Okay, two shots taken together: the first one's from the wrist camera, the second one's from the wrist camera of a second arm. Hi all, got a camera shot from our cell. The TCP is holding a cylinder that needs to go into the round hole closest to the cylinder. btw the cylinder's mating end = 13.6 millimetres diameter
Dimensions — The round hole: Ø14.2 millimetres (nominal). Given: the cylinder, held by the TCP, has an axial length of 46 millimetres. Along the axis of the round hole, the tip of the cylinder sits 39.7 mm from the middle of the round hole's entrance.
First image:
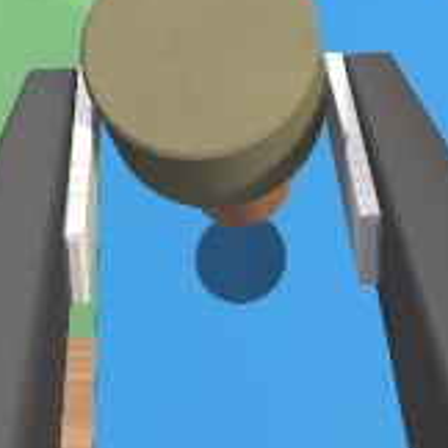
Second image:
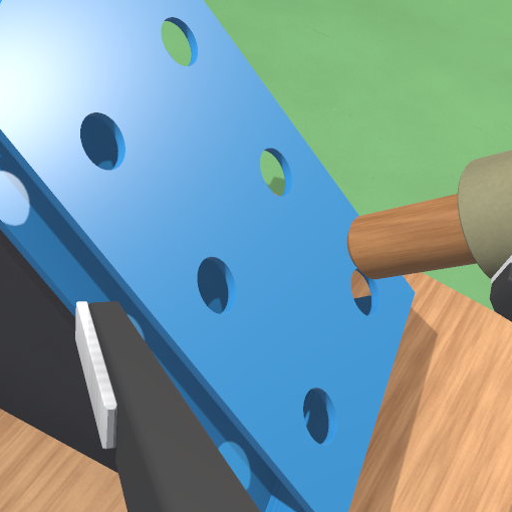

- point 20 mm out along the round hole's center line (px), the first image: (238, 220)
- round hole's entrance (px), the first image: (240, 256)
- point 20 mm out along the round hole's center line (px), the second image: (284, 269)
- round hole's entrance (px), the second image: (217, 285)
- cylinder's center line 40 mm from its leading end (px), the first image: (205, 61)
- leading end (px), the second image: (362, 248)
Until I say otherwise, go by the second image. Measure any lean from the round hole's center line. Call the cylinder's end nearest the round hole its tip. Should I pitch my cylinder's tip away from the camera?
No.
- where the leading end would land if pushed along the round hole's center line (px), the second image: (218, 282)
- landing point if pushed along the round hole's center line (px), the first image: (245, 255)
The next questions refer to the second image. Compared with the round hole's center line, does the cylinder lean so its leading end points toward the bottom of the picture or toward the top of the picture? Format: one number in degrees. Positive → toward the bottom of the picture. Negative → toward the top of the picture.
-2
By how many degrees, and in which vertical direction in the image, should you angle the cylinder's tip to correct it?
2° down
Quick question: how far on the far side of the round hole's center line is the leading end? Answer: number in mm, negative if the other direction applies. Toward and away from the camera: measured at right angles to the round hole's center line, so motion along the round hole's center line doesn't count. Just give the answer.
1
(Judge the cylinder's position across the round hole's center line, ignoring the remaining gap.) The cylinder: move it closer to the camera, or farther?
Closer
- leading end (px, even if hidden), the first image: (241, 178)
